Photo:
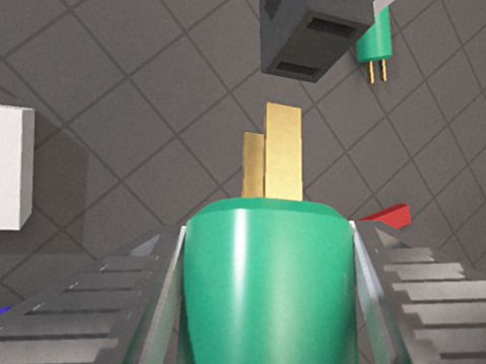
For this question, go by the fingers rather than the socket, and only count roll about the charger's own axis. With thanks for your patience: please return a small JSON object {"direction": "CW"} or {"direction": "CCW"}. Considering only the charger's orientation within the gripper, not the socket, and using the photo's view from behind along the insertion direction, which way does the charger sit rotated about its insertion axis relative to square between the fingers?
{"direction": "CW"}

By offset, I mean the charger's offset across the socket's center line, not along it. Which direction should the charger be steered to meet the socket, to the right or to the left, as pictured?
It should be steered to the right.

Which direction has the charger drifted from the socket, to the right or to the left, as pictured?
It has drifted to the left.

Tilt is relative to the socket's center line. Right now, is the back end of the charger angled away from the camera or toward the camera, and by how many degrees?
Toward the camera, 2 degrees

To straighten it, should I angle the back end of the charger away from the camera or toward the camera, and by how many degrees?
Away from the camera, 2 degrees

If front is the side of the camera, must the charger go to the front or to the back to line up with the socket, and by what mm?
To the front, 9.0 mm.

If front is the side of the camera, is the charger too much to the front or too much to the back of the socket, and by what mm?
Too much to the back, 9.0 mm.

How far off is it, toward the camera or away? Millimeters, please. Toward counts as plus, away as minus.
-9.0 mm

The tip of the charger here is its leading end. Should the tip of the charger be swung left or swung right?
It should be swung left.

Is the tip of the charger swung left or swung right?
It's swung right.
